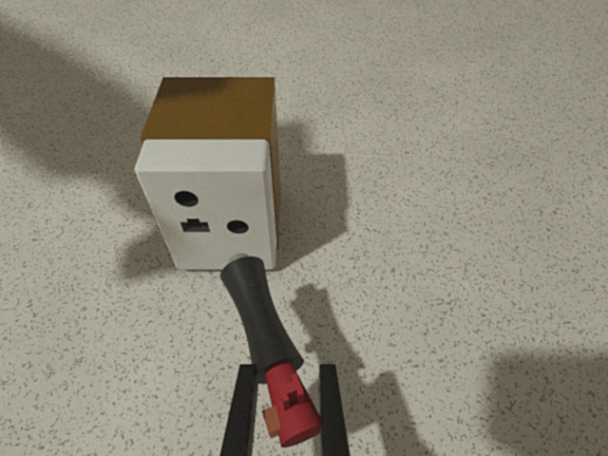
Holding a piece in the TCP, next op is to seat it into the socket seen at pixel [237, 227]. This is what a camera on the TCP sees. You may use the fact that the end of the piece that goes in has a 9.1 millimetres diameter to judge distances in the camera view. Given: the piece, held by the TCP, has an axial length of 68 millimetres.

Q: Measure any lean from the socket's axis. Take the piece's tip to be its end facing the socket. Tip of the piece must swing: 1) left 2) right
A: 2
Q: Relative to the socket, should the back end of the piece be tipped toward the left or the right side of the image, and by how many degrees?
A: Toward the left side, 21 degrees
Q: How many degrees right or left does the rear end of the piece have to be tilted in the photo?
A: 21° left.
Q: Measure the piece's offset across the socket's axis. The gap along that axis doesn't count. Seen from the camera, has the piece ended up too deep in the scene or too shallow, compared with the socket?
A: Too shallow
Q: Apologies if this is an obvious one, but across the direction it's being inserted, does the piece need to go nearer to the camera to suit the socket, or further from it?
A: further
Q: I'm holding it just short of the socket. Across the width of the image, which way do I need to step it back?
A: To the left.
